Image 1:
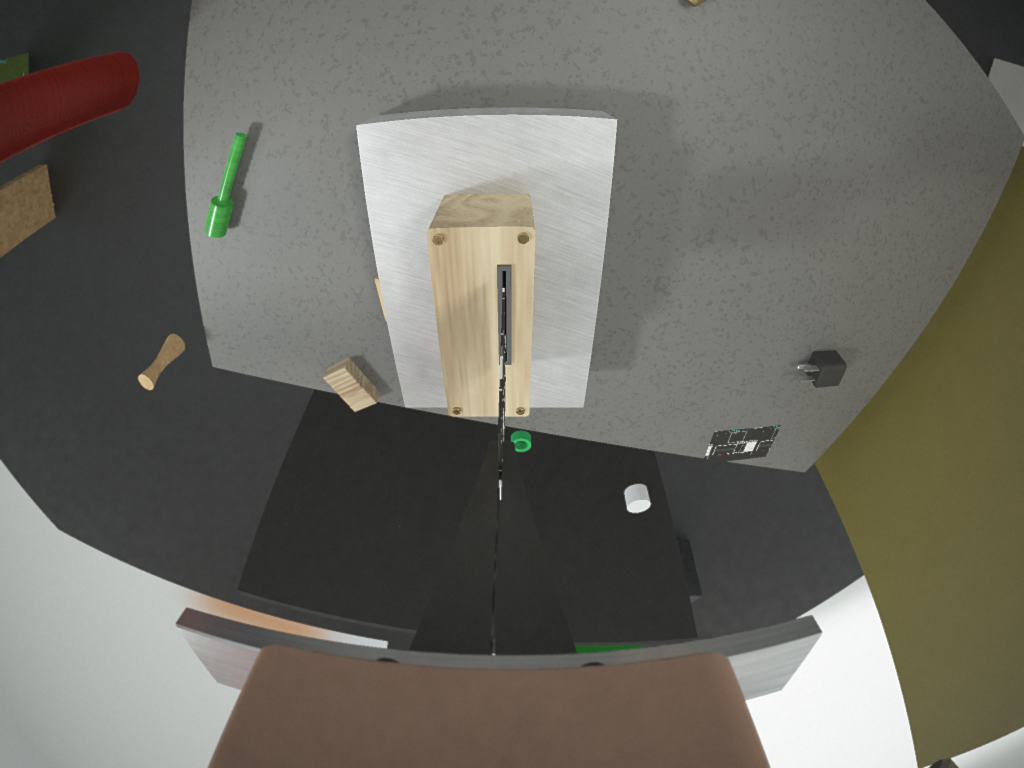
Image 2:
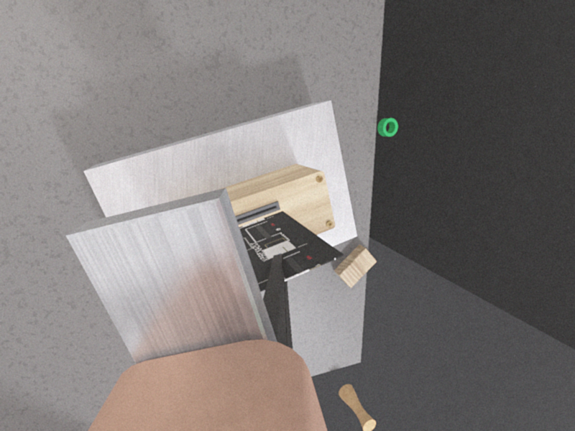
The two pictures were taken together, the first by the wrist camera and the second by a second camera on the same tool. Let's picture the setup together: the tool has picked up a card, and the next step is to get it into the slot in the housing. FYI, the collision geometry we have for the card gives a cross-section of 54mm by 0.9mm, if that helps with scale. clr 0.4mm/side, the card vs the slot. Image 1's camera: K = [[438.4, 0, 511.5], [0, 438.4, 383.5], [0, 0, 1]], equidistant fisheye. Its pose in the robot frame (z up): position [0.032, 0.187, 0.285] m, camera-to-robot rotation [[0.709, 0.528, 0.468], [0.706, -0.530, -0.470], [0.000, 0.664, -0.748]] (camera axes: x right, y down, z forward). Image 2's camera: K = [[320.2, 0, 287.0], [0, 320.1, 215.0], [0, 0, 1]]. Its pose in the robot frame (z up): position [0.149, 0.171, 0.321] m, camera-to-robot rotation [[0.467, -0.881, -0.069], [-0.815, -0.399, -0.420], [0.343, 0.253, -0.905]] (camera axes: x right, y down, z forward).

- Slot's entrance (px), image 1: (504, 319)
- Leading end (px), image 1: (504, 336)
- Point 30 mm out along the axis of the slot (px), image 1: (503, 356)
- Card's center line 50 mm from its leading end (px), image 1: (502, 411)
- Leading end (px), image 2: (247, 224)
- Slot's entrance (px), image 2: (242, 219)
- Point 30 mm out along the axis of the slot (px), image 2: (252, 231)
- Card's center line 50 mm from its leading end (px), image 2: (268, 249)
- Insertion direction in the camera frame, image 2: [-0.34, -0.25, 0.90]
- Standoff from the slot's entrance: 14.5 mm
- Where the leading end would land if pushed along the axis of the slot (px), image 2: (242, 218)
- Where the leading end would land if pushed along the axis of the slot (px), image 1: (504, 320)
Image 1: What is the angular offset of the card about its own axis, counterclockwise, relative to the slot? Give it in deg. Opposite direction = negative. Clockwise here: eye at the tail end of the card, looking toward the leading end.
0
